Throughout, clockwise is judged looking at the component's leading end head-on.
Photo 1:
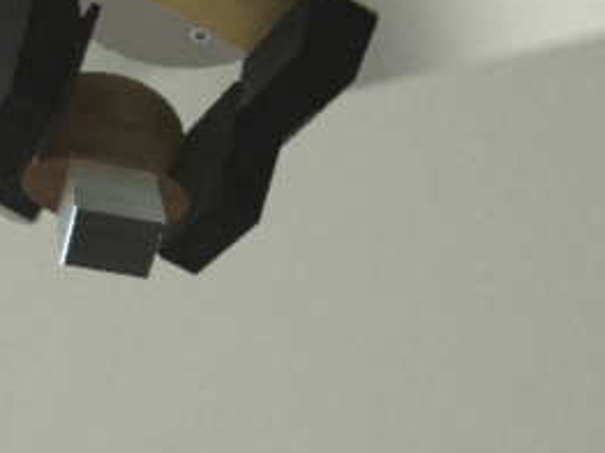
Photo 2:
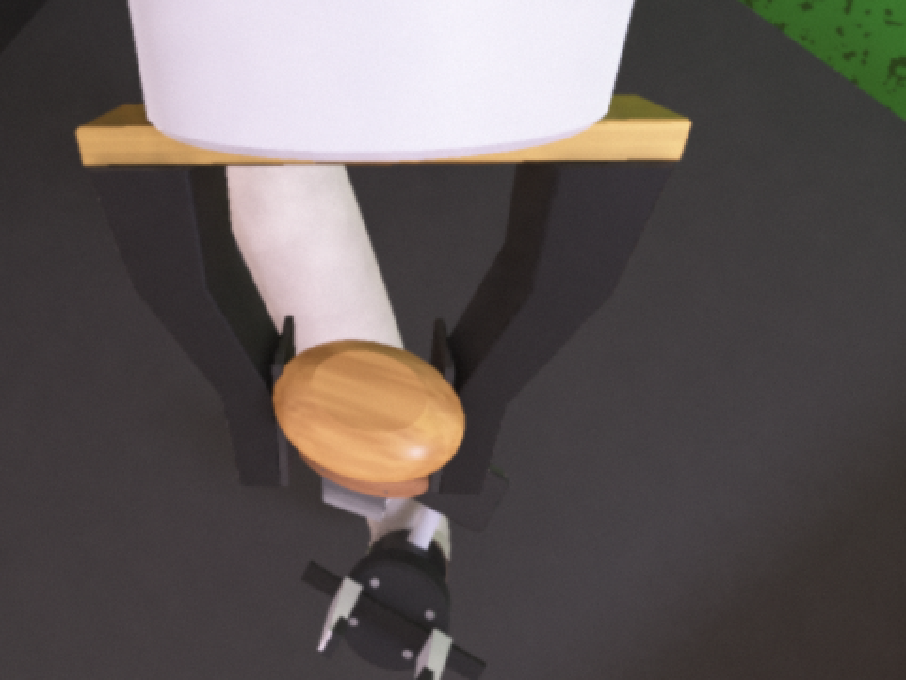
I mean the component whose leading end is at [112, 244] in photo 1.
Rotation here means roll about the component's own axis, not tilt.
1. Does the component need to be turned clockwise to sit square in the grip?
yes
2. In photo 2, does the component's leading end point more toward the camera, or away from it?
away
